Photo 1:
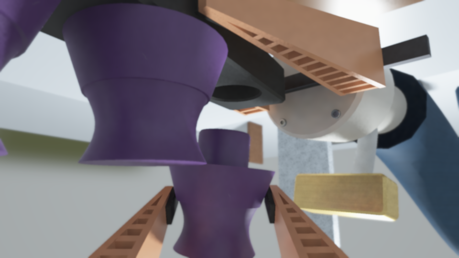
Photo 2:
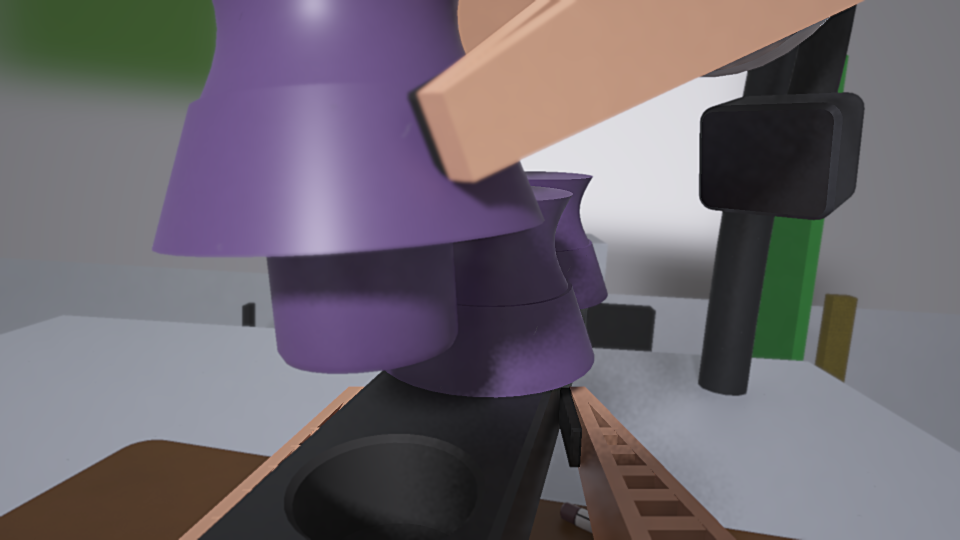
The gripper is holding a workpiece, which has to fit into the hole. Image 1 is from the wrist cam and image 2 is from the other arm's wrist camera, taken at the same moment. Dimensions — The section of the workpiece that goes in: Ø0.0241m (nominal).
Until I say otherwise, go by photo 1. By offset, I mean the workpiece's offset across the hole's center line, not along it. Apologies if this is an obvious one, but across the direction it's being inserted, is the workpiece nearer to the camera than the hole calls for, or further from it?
nearer

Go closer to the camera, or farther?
Farther.

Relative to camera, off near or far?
Near

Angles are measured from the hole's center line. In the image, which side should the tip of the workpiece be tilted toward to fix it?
Left

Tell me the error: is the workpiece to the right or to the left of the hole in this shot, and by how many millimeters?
To the left, 4.3 millimeters
